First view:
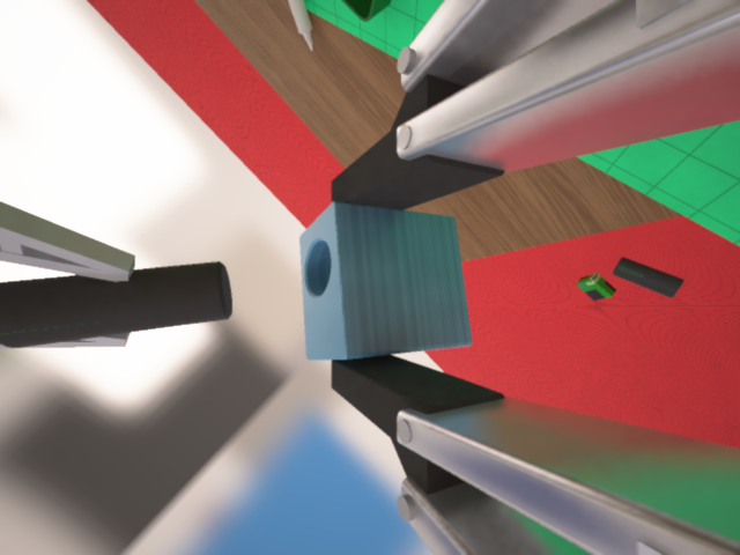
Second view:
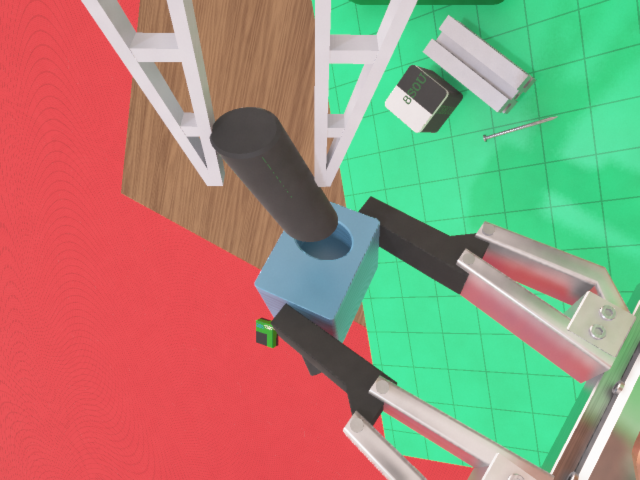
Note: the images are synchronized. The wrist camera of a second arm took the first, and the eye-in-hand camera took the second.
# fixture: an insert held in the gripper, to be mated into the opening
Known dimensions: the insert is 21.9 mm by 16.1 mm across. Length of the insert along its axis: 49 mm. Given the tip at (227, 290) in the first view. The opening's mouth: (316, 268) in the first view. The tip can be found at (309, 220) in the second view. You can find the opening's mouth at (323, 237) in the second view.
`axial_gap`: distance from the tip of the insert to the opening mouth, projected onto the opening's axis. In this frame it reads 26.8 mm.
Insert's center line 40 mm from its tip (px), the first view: (54, 310)
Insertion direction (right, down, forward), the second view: [0.09, 0.43, 0.90]
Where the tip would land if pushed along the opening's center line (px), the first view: (318, 289)
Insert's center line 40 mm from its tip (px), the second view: (257, 150)
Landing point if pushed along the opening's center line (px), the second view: (317, 253)
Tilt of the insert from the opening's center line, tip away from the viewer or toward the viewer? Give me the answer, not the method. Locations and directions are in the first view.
Toward
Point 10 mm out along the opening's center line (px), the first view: (285, 267)
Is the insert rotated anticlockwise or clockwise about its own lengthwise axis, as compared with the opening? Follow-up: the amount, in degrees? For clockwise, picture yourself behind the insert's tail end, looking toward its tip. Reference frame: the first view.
Clockwise, 2.0°
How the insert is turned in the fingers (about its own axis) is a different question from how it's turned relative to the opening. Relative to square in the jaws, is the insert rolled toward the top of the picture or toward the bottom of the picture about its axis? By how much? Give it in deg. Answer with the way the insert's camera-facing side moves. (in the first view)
Down, 28.3°
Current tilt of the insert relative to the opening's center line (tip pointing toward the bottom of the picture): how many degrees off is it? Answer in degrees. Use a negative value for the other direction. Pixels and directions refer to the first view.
-7.2
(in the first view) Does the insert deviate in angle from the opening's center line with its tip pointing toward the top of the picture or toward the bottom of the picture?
Up
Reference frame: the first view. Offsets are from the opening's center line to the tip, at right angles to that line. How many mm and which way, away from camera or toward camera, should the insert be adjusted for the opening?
2.2 mm away from the camera.
